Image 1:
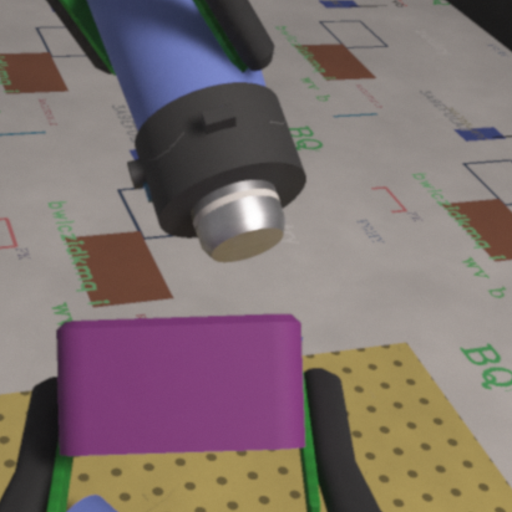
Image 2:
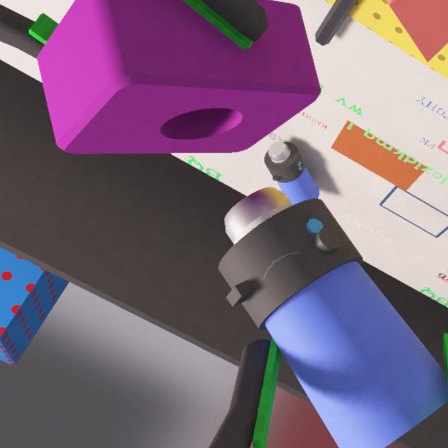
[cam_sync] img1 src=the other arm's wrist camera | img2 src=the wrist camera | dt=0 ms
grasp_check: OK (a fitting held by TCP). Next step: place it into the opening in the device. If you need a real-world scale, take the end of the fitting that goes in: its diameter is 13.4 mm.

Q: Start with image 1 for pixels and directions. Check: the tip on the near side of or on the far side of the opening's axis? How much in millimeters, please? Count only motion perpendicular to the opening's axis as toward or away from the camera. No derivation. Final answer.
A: Far side, 12.0 mm
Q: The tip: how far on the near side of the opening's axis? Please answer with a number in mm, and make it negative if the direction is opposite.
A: -12.0
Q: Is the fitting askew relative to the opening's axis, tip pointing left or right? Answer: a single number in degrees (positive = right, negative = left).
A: 15
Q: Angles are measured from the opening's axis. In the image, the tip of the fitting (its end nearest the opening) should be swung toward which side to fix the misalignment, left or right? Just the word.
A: left
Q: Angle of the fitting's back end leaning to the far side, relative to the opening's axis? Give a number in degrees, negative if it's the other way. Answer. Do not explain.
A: 14
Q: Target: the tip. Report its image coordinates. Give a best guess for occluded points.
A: (247, 245)
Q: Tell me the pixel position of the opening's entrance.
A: (184, 324)
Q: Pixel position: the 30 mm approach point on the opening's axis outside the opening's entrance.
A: (177, 108)
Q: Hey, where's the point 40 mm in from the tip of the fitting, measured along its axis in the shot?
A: (172, 23)
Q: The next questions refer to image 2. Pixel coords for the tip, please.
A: (250, 205)
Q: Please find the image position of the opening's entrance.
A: (201, 124)
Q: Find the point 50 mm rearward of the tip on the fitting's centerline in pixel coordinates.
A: (401, 422)
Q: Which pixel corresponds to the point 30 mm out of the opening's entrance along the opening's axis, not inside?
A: (243, 293)
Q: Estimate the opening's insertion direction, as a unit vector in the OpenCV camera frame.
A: [-0.25, -0.97, 0.07]
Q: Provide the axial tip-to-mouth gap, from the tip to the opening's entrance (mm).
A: 12.1 mm
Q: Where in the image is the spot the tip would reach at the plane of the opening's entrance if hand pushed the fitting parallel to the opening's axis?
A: (235, 144)
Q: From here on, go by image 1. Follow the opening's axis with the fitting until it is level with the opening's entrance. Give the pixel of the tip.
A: (250, 325)
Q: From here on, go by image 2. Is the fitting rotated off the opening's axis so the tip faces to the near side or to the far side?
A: Far side
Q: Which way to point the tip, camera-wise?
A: Toward the camera.
